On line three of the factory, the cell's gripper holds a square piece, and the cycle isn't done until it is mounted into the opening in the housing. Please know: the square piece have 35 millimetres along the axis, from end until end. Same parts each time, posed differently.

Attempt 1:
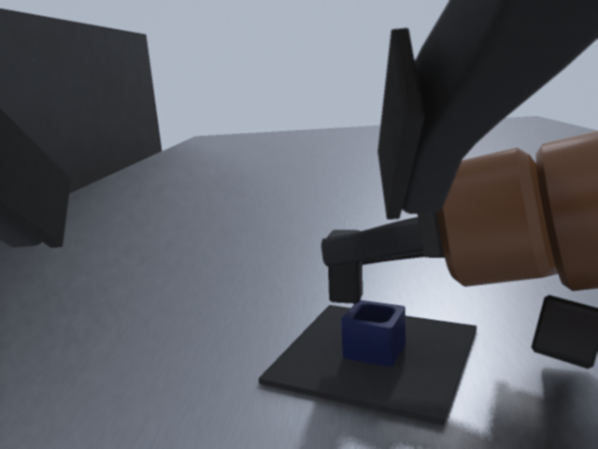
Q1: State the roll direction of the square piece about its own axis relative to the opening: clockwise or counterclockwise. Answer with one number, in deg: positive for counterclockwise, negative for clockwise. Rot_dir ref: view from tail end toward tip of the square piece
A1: +11

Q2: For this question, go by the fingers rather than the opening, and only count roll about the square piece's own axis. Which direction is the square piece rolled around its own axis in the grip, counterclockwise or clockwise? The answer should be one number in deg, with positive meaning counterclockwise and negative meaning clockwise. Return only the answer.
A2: +15

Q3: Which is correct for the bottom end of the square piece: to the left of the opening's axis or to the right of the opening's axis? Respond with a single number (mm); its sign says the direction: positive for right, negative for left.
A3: -14.0

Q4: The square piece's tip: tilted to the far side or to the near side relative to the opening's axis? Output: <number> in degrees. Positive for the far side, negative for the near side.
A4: -2

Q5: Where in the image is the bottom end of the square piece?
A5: (346, 297)

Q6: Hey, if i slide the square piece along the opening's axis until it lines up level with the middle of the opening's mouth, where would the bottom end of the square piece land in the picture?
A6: (346, 310)

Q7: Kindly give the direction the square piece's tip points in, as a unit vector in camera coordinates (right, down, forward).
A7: [0.05, 0.97, 0.24]

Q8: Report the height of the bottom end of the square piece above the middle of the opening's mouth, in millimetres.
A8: 7.0 mm

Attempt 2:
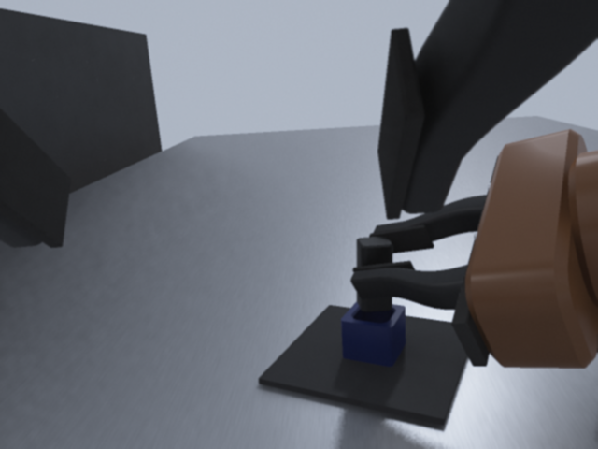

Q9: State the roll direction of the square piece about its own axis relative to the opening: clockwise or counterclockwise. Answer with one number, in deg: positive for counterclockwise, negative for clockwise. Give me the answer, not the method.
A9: +31

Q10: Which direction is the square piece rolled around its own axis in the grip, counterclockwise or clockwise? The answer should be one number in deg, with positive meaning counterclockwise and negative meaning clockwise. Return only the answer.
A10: +32

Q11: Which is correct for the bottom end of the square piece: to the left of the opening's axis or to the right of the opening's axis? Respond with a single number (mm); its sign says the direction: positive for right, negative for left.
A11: +0.3

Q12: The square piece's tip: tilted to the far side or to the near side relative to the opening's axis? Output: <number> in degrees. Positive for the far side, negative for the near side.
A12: -1

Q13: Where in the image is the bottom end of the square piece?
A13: (374, 305)

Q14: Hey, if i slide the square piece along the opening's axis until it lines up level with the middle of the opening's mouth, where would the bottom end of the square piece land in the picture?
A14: (374, 312)

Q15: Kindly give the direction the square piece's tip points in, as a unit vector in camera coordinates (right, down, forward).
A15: [0.03, 0.96, 0.26]

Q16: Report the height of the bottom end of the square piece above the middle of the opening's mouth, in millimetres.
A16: 3.6 mm

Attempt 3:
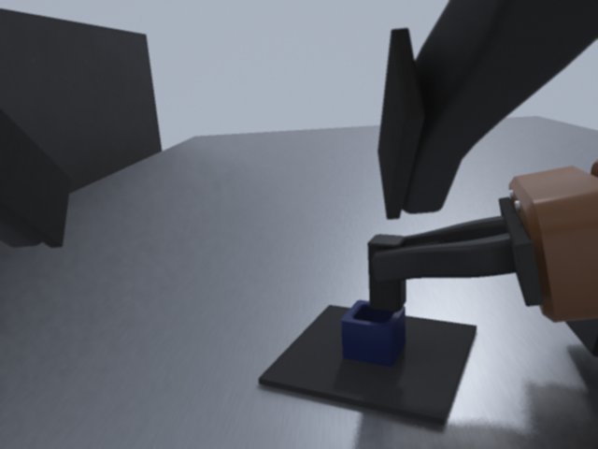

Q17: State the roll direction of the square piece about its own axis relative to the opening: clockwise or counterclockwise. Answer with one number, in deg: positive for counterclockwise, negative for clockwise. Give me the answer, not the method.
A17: +1

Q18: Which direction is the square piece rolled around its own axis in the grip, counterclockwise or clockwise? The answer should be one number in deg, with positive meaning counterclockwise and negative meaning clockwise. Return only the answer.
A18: -8

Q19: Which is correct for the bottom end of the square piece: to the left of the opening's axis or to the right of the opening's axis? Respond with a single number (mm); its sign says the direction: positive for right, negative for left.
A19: +7.5

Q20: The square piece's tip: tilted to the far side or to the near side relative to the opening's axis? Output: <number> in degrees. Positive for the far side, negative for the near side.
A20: 0

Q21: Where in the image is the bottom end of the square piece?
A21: (388, 305)

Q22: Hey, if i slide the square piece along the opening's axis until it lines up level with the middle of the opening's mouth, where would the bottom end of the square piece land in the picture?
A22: (388, 315)

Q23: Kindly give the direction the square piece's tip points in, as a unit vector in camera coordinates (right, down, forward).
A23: [0.07, 0.96, 0.27]

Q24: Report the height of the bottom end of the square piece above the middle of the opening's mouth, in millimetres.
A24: 5.9 mm

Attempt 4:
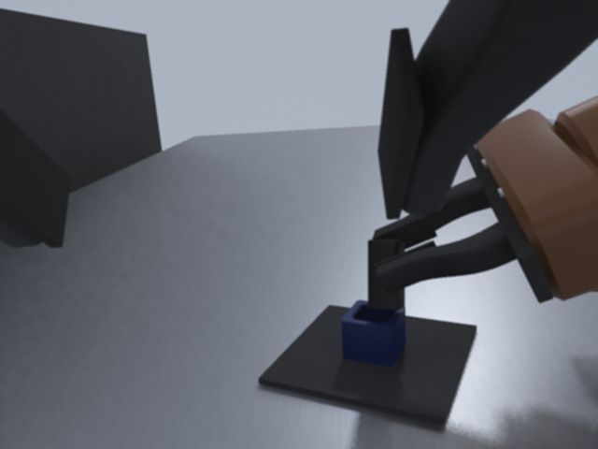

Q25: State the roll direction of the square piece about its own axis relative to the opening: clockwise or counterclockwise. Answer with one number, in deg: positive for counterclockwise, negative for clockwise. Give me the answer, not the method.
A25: -1

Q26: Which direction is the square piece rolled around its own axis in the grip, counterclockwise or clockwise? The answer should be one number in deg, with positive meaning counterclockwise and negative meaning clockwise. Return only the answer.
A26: -22

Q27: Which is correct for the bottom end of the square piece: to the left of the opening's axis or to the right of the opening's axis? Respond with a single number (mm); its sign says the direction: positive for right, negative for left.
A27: +6.7

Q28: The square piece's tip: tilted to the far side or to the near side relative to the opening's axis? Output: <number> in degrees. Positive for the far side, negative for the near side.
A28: -17

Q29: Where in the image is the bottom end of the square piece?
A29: (386, 308)

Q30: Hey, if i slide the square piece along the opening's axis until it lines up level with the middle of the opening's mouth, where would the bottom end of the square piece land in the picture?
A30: (386, 314)

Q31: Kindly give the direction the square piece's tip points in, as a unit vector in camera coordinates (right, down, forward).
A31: [0.00, 1.00, -0.02]

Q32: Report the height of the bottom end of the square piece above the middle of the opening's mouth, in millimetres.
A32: 3.5 mm

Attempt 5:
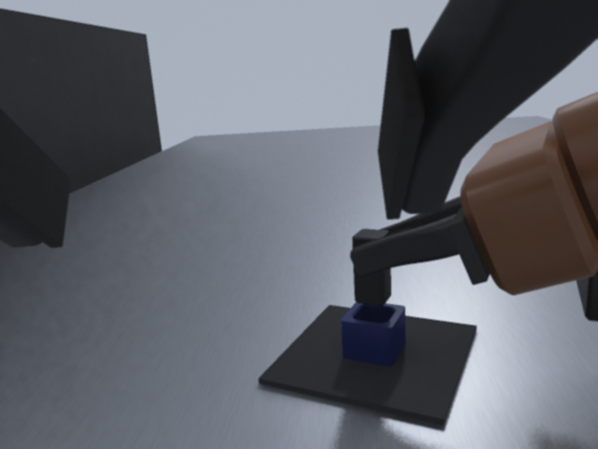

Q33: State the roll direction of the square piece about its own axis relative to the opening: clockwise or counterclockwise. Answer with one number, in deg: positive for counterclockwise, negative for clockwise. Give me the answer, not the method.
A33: 0

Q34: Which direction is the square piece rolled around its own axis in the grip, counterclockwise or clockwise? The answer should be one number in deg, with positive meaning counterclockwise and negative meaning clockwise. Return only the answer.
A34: 0

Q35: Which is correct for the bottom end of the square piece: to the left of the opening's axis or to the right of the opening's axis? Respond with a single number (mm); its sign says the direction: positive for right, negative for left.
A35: 0.0

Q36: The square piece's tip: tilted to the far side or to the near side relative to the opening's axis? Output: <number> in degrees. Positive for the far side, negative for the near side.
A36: 0

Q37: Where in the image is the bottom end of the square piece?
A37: (373, 298)

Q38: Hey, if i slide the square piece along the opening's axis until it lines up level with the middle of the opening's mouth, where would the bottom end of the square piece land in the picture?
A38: (373, 313)

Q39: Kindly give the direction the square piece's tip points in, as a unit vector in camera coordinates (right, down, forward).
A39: [0.07, 0.96, 0.27]

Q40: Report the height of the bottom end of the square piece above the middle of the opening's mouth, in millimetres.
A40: 8.0 mm

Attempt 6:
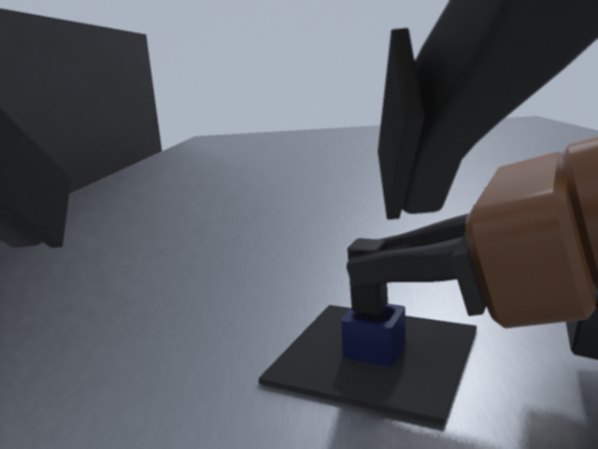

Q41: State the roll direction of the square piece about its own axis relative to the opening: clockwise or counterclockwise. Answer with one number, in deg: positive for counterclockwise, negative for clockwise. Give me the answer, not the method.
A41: 0

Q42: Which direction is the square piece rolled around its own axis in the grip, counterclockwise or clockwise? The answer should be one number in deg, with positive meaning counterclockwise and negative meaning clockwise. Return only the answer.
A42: 0

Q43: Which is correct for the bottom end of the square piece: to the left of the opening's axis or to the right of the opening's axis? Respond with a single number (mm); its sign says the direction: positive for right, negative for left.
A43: -1.8

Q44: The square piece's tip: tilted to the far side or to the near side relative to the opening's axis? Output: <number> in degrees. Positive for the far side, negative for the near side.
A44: +2

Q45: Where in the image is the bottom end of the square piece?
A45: (370, 307)

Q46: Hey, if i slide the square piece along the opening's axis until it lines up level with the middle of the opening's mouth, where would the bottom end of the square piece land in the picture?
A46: (370, 312)

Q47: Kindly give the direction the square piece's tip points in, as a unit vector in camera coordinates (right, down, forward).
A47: [0.10, 0.95, 0.31]

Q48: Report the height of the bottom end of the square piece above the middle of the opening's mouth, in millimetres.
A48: 3.0 mm
